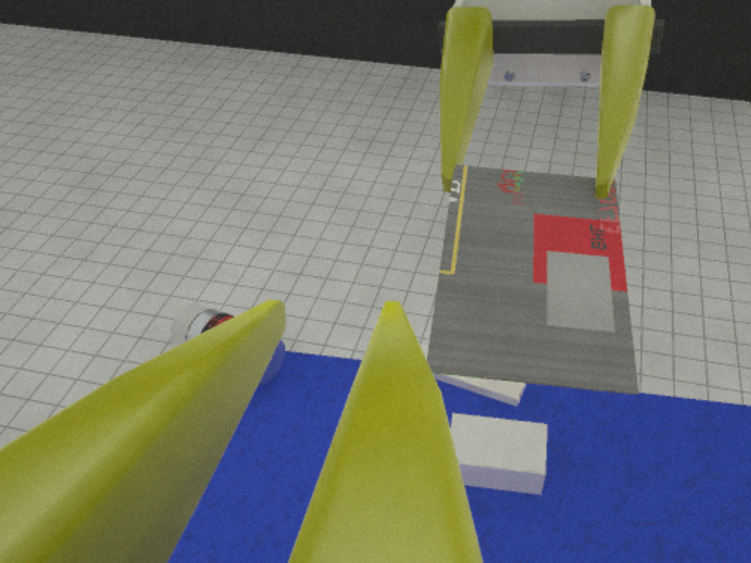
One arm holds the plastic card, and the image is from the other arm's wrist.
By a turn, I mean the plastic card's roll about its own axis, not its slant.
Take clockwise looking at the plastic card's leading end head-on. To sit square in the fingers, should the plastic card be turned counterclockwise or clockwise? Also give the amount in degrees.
Counterclockwise, 8 deg
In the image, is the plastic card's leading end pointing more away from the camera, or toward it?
Toward
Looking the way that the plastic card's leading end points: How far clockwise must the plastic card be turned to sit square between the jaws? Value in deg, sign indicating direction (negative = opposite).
8
